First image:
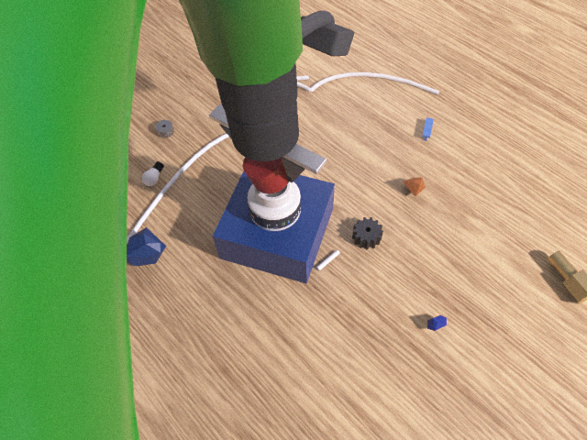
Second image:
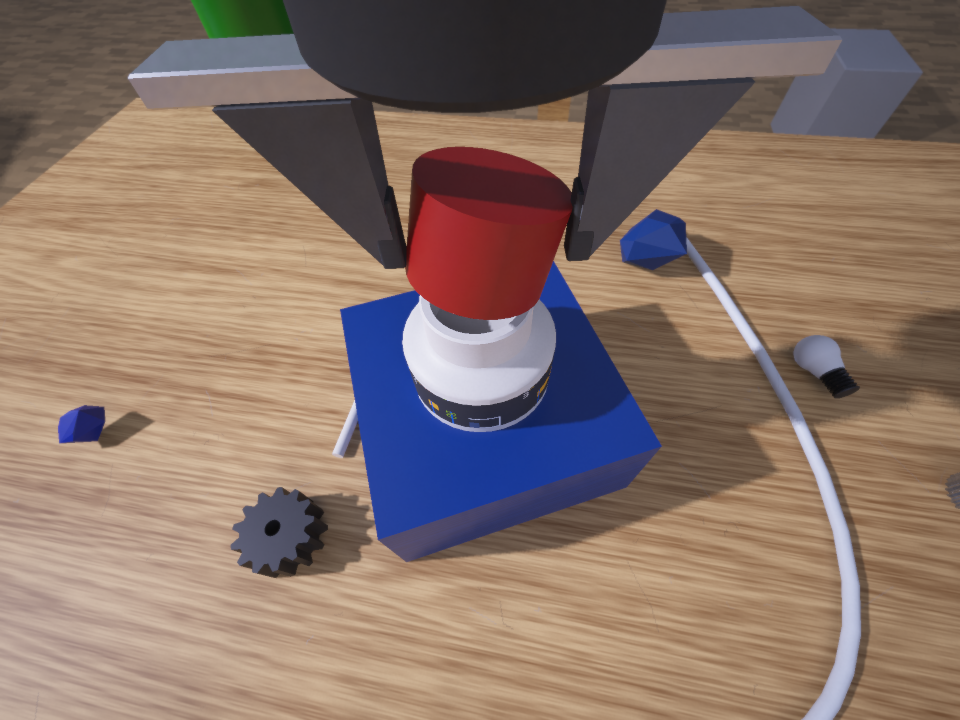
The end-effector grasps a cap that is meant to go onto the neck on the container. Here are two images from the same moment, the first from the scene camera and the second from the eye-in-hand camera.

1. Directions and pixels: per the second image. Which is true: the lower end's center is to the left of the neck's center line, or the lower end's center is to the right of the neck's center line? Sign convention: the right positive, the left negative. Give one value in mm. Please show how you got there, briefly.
Lower end at [474, 274], neck at [476, 296]
Gap along the axis ≈ 12.0 mm
Pushed straight on, it lands at [476, 300]
Its miss has a component of 0.1 px to the right
Scale that way ≈ 3.03 px/mm
Offset = 0.1 / 3.03 = 0.0 mm
Final answer: 0.0

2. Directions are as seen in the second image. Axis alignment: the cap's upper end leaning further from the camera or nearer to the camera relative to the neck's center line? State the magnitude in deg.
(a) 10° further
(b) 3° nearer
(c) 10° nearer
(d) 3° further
a

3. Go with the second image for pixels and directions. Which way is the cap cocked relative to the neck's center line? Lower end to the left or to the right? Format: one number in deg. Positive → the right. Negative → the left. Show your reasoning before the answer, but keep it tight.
Lower end at [474, 274]
20 mm back along its center line: [488, 213]
If it were straight, that would be at [471, 220]
The difference has a component of 17.4 px to the right
At about 3.73 px/mm, that's 17.4 / 3.73 = 4.7 mm
Its upper end leans asin(4.7 / 20) = 14° that way, so its lower end points to the left
Final answer: -14

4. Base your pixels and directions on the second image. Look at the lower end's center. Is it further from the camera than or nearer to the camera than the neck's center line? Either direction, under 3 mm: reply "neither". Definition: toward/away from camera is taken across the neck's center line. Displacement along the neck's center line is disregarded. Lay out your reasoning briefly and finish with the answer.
The second image: lower end at [474, 274], neck at [476, 296]
The first image: lower end at [272, 176], neck at [272, 184]
Let g be the gap along the axis, d the offset away from the second image's camera, and s the offset to the right in the second image
s ≈ 0.0 mm
In the second image it looks 6.6 mm out along the axis: 0.67 g + 0.74 d = 6.6
In the first image it looks 8.3 mm out along the axis: 0.59 g - 0.63 d + 0.51 s = 8.3
Solving: g = 12.0 mm, d = -1.9 mm
Final answer: neither
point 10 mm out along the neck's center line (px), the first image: [271, 179]
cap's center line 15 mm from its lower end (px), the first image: [267, 168]
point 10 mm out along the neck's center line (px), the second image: [474, 274]
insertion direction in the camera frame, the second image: [0.04, 0.55, 0.84]
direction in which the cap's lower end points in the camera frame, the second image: [-0.19, 0.68, 0.71]
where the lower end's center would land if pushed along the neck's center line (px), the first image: [273, 183]

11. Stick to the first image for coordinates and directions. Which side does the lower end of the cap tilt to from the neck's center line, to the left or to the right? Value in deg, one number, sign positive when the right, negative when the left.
+17
